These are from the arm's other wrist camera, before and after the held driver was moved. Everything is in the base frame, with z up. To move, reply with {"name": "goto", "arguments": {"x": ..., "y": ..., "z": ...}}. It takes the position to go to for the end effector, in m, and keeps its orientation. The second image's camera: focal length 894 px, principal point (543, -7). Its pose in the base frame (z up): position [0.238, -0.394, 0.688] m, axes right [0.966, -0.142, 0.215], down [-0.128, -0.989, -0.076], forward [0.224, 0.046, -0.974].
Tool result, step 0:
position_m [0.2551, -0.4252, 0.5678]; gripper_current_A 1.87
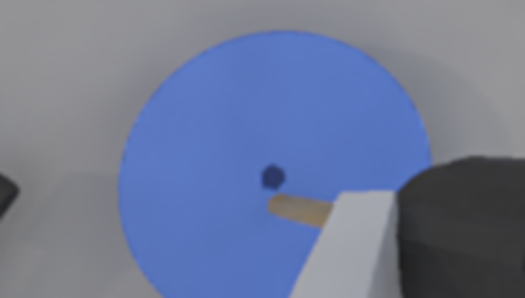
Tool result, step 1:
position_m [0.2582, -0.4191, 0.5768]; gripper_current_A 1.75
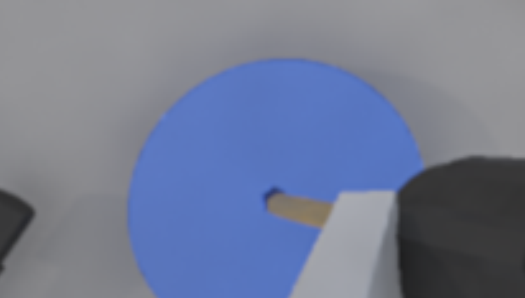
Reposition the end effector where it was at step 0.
{"name": "goto", "arguments": {"x": 0.2551, "y": -0.4252, "z": 0.5678}}
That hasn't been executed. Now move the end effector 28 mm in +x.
{"name": "goto", "arguments": {"x": 0.2862, "y": -0.4191, "z": 0.5768}}
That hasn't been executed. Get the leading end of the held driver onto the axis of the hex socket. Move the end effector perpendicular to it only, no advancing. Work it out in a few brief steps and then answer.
Now at [0.2582, -0.4191, 0.5768]
Move by [-0.0015, -0.0004, 0.0000]
x: 0.2582 - 0.0015 = 0.2567
y: -0.4191 - 0.0004 = -0.4195
z: 0.5768 + 0.0000 = 0.5768
Answer: {"name": "goto", "arguments": {"x": 0.2567, "y": -0.4195, "z": 0.5768}}
